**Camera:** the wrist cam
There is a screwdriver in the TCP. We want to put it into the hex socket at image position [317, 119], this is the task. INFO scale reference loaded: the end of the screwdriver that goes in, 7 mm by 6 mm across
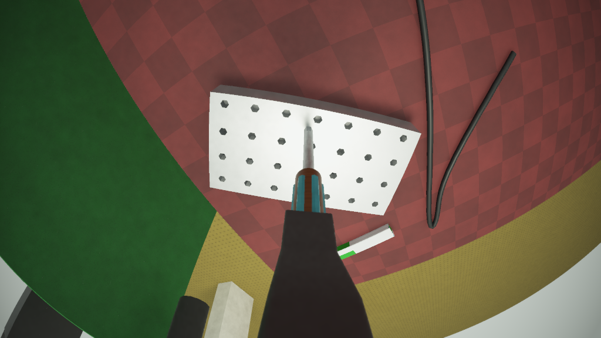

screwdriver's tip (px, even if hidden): (308, 129)
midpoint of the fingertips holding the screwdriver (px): (305, 235)
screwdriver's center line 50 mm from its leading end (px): (308, 160)
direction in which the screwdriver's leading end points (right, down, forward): [0.03, -0.54, 0.84]
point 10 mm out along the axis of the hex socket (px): (318, 124)
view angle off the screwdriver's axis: 23°
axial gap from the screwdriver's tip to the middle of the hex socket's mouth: 0.2 mm
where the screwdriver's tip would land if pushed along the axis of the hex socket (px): (308, 129)
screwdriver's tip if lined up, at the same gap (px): (317, 119)
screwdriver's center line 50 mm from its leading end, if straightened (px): (308, 160)
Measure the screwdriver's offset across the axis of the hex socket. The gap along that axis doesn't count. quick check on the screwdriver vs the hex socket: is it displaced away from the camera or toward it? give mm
away from the camera, 8.4 mm
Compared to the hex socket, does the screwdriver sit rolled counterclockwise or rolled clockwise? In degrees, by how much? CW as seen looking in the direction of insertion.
Unclear from this view: somewhere between 16° clockwise and 13° counterclockwise. I'd look again from closer, or from another side.
